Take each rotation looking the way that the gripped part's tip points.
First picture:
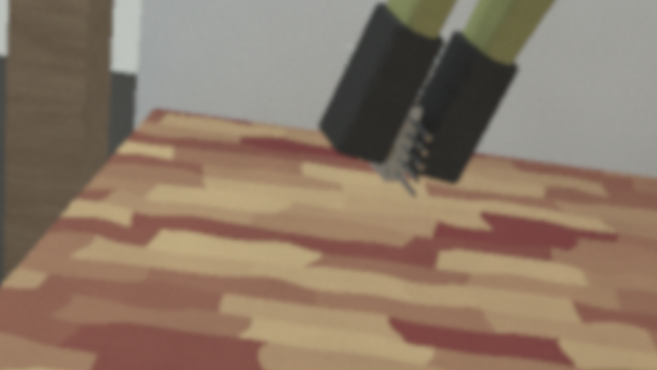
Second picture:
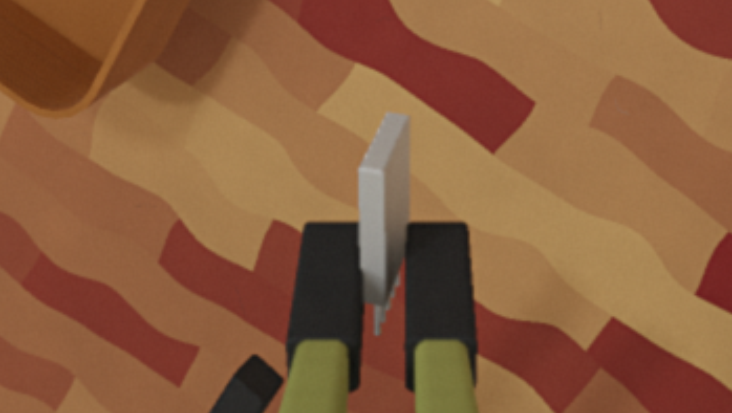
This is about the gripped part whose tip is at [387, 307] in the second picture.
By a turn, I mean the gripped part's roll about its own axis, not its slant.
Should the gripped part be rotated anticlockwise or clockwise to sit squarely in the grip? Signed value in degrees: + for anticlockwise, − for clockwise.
15.0
